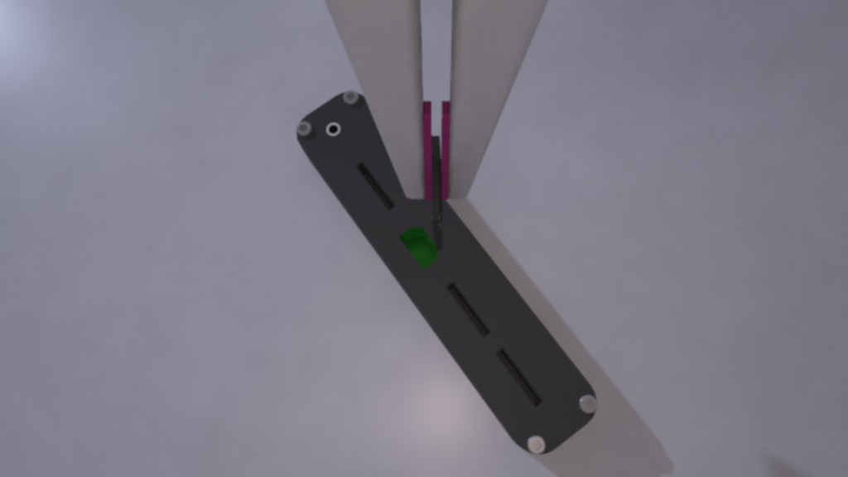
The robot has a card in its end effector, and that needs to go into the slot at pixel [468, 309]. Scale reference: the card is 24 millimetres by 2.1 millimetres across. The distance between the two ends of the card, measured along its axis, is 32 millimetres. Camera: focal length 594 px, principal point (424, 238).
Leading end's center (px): (439, 213)
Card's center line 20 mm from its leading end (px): (437, 192)
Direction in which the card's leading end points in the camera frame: [0.05, 0.27, 0.96]
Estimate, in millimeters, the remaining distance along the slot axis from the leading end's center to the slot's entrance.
Can't tell exactly from nearly end-on: probably 43 to 68 mm. A side view would help.
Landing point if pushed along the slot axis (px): (442, 256)
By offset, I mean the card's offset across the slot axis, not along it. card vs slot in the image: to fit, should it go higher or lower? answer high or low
low
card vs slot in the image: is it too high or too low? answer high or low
high
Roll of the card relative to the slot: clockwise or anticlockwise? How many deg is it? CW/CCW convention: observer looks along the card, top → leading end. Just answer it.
36° clockwise
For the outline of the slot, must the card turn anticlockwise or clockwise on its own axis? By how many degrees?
36° anticlockwise
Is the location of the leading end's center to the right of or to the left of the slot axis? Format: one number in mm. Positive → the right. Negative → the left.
-10.4
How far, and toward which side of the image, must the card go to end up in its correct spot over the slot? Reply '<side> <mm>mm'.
right 10.4mm
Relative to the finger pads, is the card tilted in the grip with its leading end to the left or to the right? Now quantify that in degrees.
2° right
